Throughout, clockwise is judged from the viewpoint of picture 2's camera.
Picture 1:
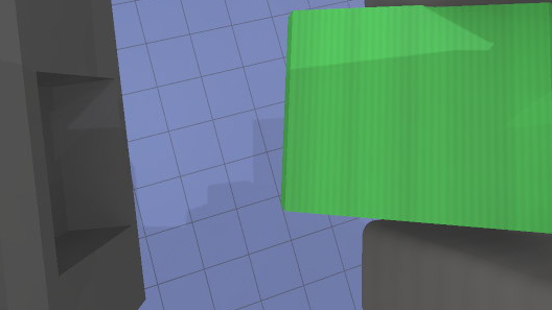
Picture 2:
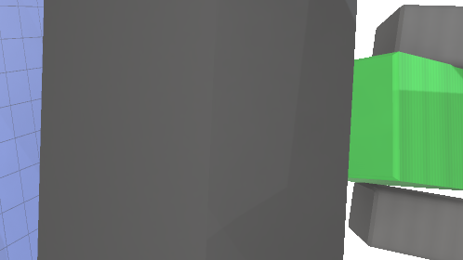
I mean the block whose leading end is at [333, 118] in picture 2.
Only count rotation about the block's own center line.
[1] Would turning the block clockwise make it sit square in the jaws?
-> yes
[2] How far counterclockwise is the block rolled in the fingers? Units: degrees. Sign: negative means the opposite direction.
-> 8
